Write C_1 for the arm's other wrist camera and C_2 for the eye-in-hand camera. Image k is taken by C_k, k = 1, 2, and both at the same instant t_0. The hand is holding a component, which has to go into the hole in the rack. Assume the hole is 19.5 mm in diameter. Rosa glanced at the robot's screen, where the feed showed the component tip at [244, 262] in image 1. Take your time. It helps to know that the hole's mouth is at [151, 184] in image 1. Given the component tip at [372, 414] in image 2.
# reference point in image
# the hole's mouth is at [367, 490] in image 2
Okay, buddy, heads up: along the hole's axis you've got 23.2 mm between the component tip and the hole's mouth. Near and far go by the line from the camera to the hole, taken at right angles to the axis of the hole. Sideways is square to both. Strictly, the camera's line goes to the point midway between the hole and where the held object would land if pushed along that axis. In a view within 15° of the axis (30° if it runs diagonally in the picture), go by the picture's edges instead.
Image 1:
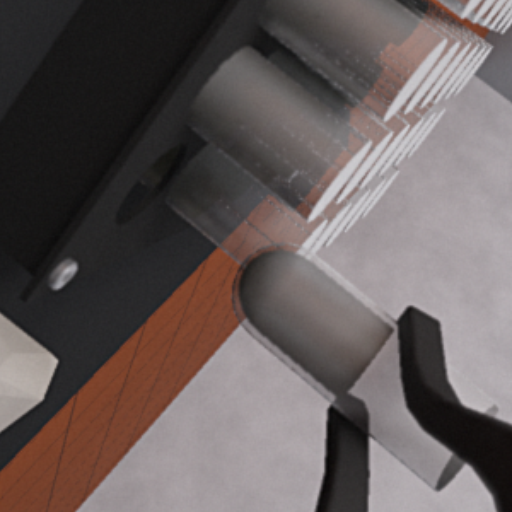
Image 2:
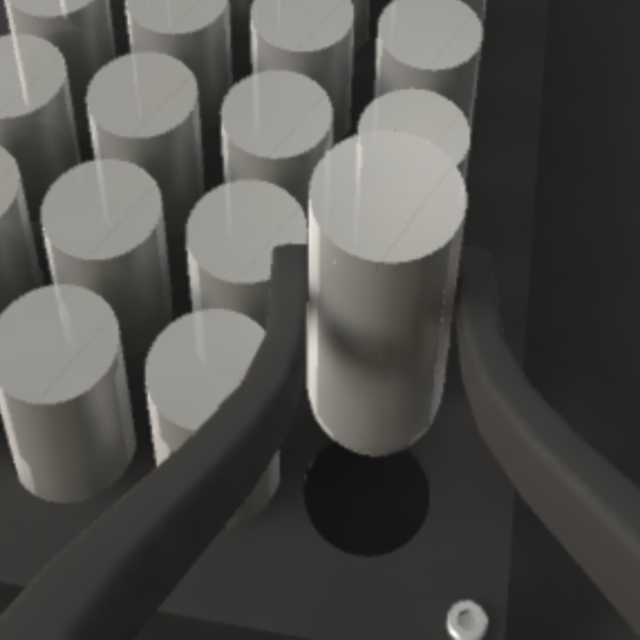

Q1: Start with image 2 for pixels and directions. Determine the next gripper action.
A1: It's lined up and straight, so slide it straight in.
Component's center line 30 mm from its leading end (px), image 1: [370, 367]
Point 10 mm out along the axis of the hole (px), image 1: [191, 217]
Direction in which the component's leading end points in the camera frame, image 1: [-0.78, -0.60, 0.16]
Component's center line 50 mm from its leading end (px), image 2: [387, 202]
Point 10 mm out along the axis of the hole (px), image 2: [369, 458]
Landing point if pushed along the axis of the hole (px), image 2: [367, 491]
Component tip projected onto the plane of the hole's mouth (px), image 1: [151, 184]
